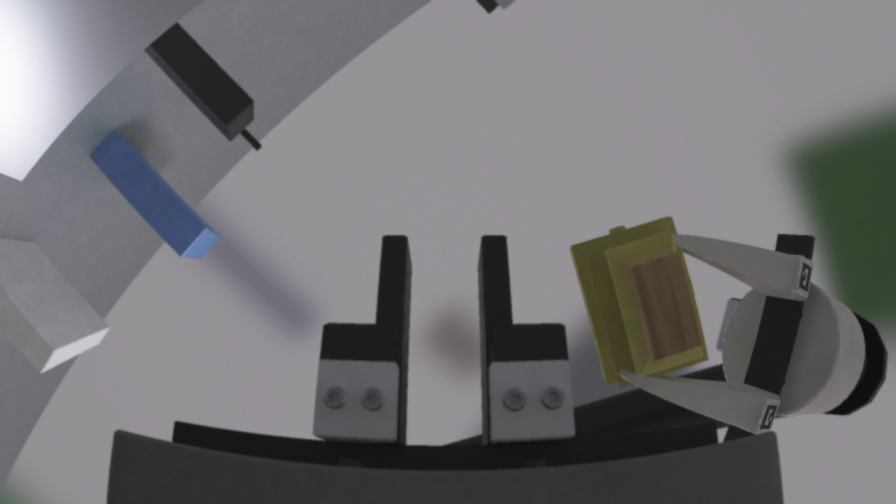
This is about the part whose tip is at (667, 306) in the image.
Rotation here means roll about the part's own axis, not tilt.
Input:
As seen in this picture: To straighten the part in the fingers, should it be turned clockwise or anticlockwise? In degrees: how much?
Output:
31° clockwise

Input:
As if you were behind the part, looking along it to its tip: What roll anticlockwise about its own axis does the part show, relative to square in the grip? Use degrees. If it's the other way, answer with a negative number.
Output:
-31

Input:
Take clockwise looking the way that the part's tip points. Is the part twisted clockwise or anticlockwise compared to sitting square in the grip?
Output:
Clockwise

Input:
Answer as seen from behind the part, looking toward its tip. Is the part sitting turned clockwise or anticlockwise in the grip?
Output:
Clockwise
